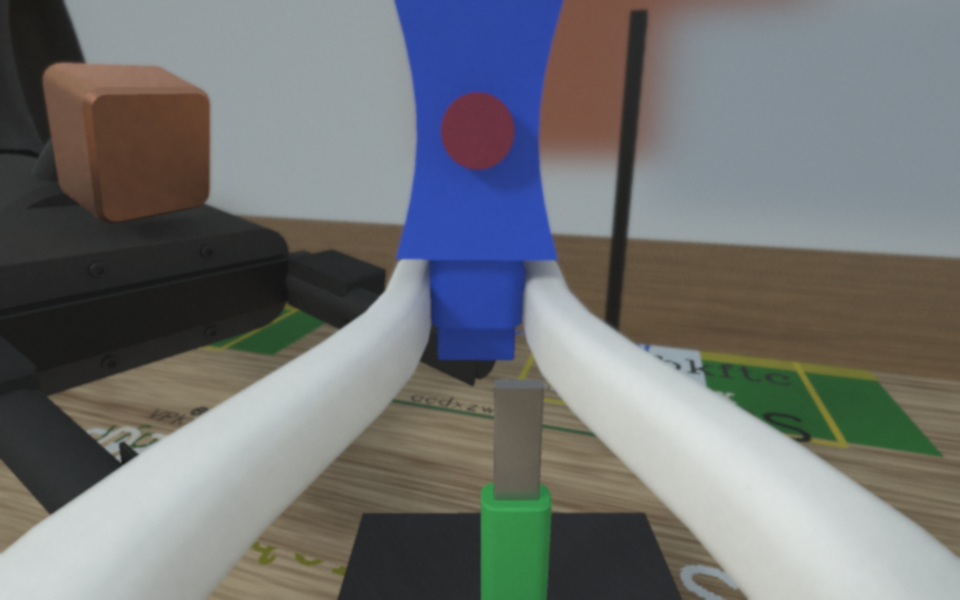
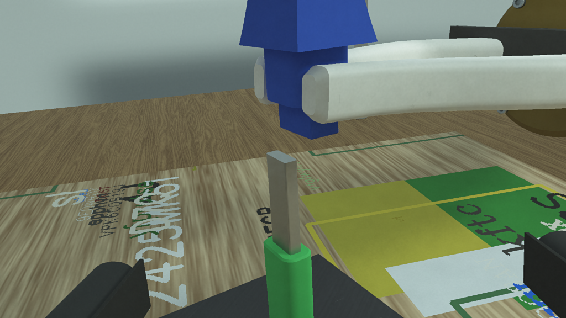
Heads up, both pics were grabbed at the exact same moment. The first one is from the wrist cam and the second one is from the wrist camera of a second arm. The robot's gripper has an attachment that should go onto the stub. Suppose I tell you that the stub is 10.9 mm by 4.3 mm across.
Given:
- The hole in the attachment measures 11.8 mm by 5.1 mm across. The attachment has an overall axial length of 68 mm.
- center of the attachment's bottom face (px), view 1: (476, 351)
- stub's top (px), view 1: (519, 383)
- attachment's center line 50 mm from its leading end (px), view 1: (477, 97)
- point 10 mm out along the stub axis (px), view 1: (520, 342)
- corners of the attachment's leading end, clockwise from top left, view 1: (440, 343), (511, 343), (514, 361), (437, 360)
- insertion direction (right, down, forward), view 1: [0.00, 0.95, 0.32]
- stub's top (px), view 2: (281, 156)
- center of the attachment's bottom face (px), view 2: (308, 130)
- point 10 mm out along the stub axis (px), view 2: (279, 123)
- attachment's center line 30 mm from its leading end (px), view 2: (303, 13)
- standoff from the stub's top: 9.4 mm
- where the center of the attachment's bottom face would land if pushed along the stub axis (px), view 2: (309, 162)
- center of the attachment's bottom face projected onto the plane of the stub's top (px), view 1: (476, 391)
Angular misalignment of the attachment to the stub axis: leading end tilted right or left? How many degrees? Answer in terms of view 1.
left, 0.5 deg
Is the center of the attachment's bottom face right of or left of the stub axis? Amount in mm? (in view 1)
left, 9.4 mm
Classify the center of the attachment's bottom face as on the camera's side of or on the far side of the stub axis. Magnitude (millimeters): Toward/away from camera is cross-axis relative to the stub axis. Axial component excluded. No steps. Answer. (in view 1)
camera's side, 3.8 mm
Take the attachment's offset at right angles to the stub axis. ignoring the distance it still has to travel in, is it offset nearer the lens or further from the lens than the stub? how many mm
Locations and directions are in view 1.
nearer the lens, 3.8 mm
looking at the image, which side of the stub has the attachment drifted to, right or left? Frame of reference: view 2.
right
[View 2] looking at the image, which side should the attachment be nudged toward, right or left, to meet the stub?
left
